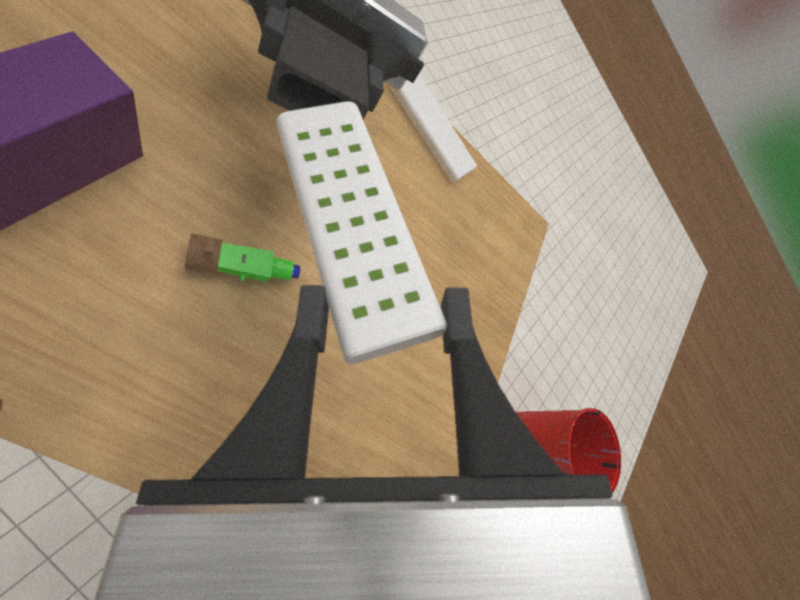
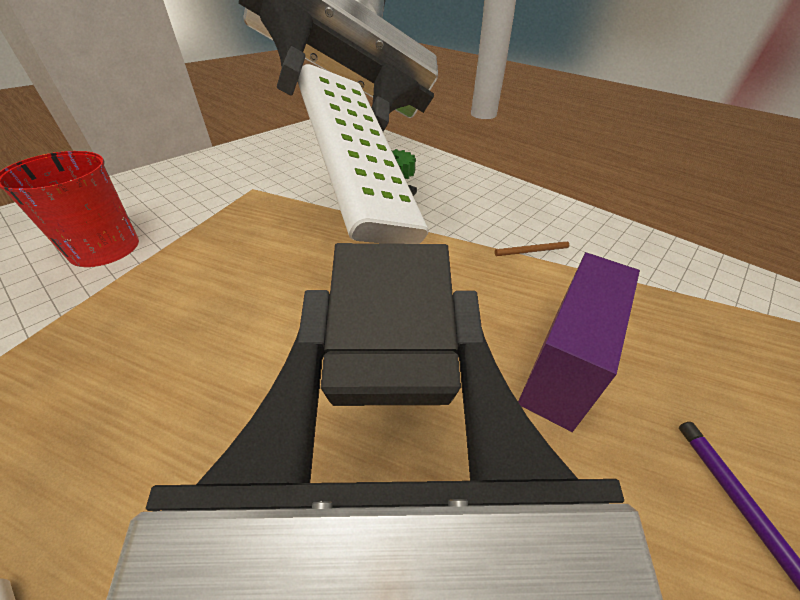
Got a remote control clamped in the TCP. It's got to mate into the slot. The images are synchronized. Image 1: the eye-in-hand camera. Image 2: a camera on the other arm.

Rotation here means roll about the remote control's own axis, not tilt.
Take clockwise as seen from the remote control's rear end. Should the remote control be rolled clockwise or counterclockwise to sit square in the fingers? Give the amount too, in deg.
counterclockwise, 2°
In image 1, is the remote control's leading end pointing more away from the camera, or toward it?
away
